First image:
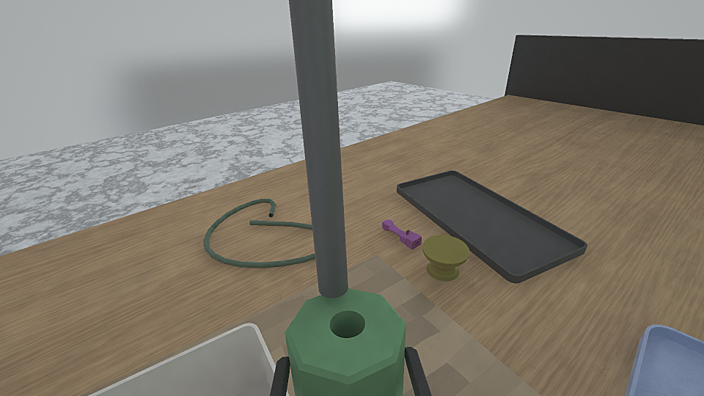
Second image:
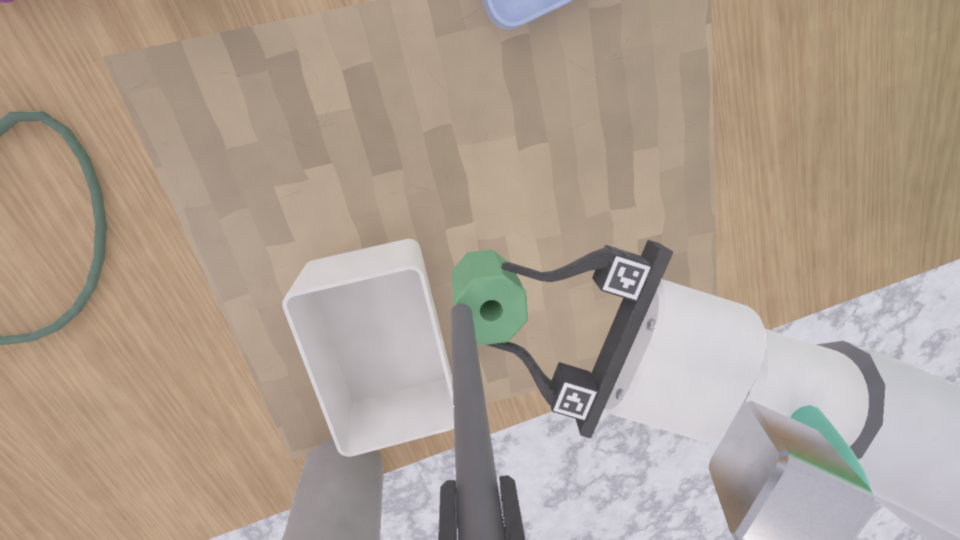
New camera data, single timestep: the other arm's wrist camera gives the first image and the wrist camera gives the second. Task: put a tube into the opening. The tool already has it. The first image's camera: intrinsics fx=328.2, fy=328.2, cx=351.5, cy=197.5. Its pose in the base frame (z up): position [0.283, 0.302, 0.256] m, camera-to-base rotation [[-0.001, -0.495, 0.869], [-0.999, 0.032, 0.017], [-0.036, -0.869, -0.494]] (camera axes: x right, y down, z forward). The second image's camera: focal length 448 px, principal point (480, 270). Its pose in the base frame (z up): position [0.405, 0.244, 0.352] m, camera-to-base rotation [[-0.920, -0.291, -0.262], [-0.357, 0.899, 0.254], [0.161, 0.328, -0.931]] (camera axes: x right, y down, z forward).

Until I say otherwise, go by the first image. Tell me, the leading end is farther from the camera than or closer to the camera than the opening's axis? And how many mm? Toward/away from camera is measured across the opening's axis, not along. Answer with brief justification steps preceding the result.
The first image: leading end at (333, 287), opening at (347, 323)
The second image: leading end at (461, 313), opening at (491, 310)
Let g be the gap along the axis, d the offset away from the first image's camera, and s the offset to the right in the first image
s ≈ -3.4 mm
In the first image it looks 10.6 mm out along the axis: 0.7 g + 0.72 d + 0.02 s = 10.6
In the second image it looks -2.3 mm out along the axis: 0.4 g - 0.47 d - 0.78 s = -2.3
Solving: g = 2.3 mm, d = 12.5 mm
So: 12.5 mm farther

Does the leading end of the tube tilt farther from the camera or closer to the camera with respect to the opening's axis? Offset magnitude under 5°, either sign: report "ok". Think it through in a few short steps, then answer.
If it were straight, the tube would be seen about 50° from end-on
It's seen about 50° from end-on
Its back end leans 50 - 50 = 0°
So: ok
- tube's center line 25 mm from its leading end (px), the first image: (327, 216)
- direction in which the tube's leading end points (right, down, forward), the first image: [0.04, 0.91, 0.41]
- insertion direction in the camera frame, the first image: [0.04, 0.91, 0.42]
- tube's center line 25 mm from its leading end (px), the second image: (463, 340)
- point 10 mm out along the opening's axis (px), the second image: (494, 320)
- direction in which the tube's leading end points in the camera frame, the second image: [-0.08, -0.30, 0.95]
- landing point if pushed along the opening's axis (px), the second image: (460, 311)
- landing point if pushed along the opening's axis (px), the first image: (333, 294)
